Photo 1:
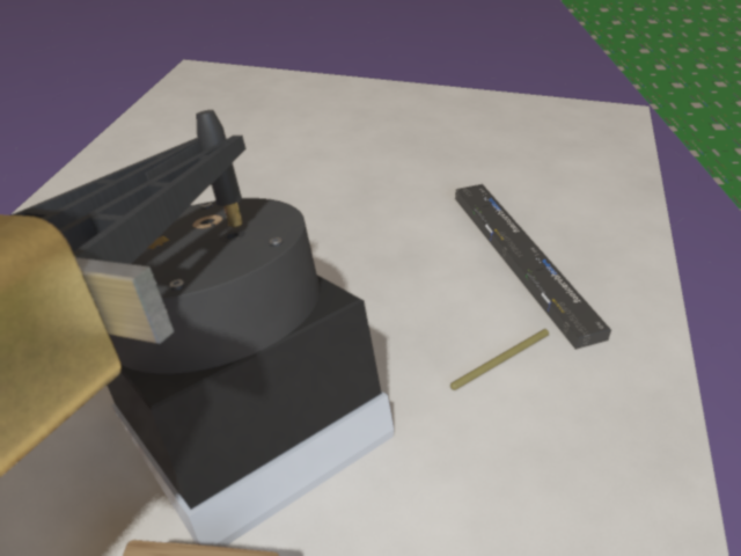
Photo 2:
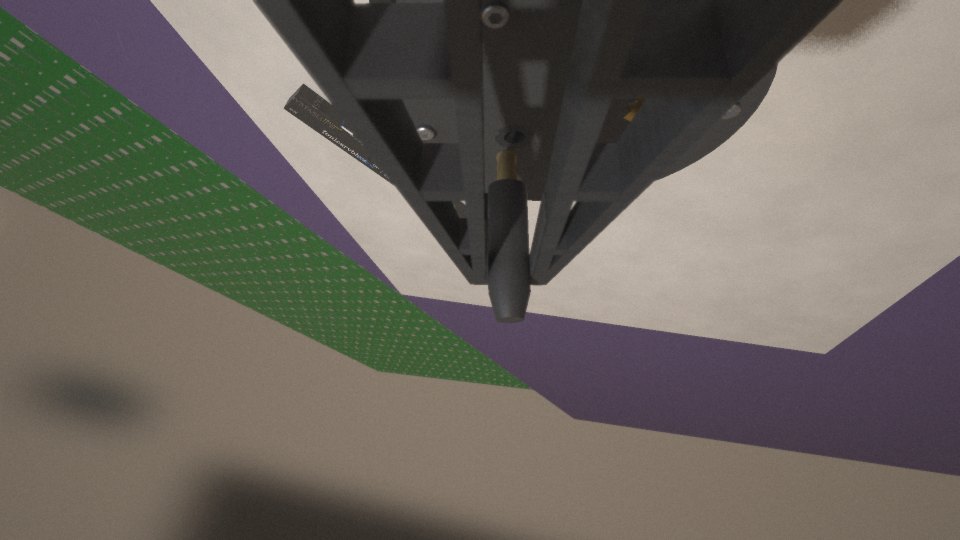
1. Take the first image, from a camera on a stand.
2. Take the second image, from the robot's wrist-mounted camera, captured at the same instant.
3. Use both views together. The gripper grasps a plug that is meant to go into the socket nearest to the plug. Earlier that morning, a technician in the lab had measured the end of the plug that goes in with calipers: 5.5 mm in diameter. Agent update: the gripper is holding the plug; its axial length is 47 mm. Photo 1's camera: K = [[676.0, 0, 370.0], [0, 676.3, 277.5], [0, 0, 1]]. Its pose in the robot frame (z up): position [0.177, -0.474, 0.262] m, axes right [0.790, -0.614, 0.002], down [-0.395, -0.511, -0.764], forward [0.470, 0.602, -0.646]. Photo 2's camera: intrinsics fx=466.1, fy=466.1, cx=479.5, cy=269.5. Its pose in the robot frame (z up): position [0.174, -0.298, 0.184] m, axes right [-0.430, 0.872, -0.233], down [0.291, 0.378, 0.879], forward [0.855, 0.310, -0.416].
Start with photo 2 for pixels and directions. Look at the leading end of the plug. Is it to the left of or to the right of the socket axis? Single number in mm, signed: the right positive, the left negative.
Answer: -2.3
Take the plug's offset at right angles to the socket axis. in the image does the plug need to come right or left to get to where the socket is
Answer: right
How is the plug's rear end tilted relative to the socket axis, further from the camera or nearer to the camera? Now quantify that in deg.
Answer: 0°
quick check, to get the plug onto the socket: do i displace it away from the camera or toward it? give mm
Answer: toward the camera, 1.3 mm
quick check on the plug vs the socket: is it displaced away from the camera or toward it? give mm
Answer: away from the camera, 1.3 mm
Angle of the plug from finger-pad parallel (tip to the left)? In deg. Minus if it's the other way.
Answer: 1
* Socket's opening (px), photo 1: (232, 235)
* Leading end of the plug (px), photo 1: (236, 225)
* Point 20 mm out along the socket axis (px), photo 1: (219, 190)
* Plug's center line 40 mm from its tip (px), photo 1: (209, 130)
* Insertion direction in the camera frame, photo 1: [0.16, 0.87, 0.47]
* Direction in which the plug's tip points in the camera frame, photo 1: [0.16, 0.87, 0.47]
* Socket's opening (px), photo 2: (514, 137)
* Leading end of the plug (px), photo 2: (506, 153)
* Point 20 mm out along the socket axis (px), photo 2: (516, 202)
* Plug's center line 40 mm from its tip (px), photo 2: (509, 292)
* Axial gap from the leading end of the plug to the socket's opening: 4.2 mm
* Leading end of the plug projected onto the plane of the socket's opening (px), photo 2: (506, 140)
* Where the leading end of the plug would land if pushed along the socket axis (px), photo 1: (238, 234)
